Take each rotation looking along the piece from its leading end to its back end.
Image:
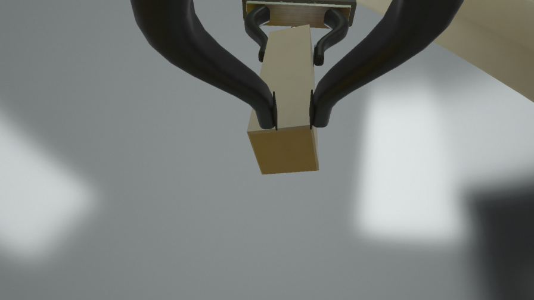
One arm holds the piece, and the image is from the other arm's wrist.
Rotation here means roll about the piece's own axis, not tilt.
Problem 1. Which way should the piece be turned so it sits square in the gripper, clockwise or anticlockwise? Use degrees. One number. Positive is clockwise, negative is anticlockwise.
13
